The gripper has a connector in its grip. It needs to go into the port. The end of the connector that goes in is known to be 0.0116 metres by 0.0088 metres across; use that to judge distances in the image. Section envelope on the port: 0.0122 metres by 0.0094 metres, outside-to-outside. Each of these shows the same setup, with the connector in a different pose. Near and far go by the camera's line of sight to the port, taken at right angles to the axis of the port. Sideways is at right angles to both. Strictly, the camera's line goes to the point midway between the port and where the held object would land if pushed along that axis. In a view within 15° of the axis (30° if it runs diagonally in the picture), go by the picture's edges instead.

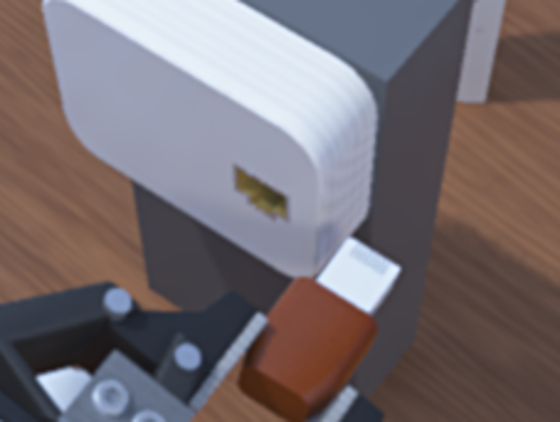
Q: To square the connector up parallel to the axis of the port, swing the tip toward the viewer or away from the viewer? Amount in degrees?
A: toward, 10 degrees
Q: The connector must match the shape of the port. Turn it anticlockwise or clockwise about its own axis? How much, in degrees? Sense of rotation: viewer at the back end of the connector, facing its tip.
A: anticlockwise, 8 degrees
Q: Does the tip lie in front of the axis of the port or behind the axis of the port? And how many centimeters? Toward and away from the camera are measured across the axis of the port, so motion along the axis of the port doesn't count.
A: in front, 1.1 cm
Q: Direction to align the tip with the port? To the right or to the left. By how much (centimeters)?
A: left, 2.5 cm
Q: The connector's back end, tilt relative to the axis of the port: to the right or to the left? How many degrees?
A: right, 2 degrees
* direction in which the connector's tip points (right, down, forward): [0.50, -0.73, 0.46]

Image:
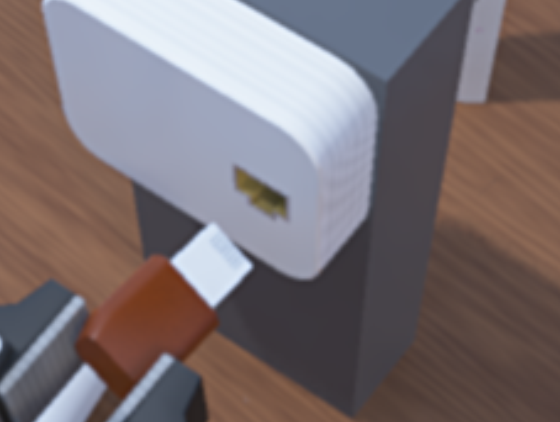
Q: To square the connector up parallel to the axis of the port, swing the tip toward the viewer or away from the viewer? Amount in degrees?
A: toward, 8 degrees
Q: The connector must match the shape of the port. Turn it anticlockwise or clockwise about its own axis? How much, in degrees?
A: anticlockwise, 29 degrees
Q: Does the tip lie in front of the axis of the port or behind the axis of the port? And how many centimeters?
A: behind, 0.5 cm
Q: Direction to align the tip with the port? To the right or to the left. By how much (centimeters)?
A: left, 0.2 cm
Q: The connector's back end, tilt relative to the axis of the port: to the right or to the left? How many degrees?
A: left, 4 degrees
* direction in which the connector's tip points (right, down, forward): [0.58, -0.68, 0.44]
